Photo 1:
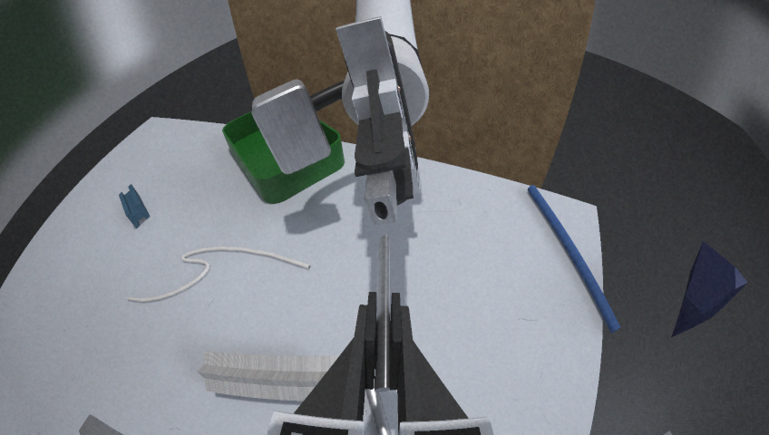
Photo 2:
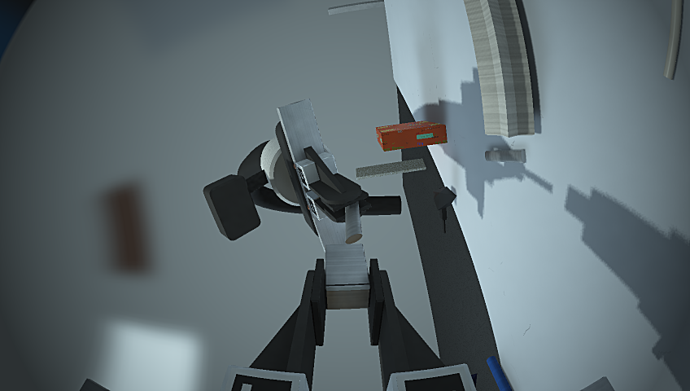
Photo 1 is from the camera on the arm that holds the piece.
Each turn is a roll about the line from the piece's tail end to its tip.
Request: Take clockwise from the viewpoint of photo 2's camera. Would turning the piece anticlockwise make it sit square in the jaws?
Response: no
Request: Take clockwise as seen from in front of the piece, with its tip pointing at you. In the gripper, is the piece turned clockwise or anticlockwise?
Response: anticlockwise
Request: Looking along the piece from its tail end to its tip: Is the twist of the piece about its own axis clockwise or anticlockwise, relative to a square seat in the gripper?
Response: clockwise
